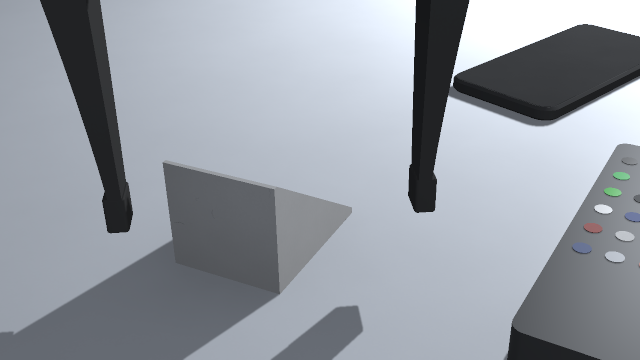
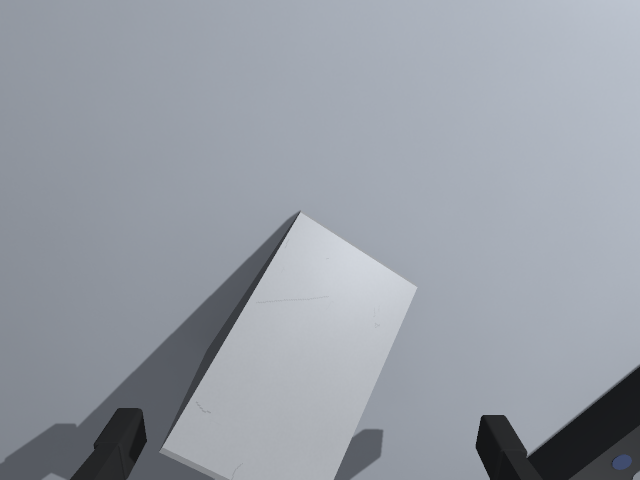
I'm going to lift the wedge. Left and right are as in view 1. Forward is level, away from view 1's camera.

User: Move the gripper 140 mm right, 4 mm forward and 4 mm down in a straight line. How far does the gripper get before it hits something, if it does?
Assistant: About 21 mm
